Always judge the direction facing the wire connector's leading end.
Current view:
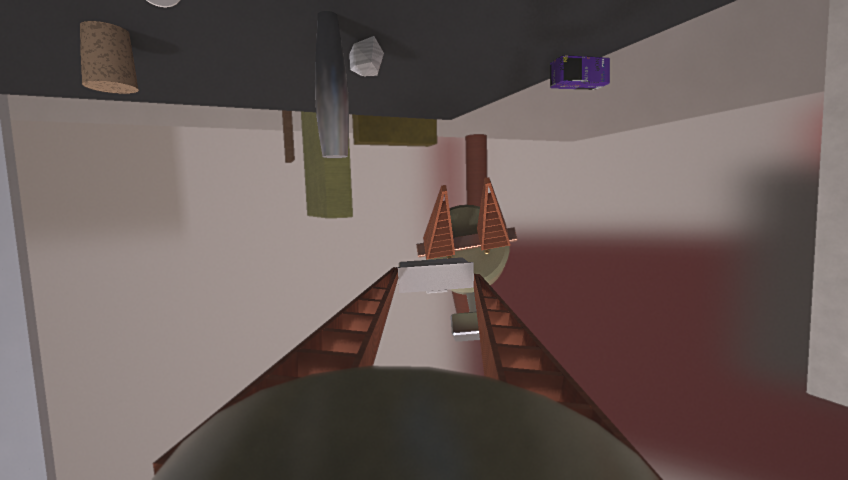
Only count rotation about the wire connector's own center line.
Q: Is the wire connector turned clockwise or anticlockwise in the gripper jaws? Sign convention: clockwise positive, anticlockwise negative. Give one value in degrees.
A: 7.6
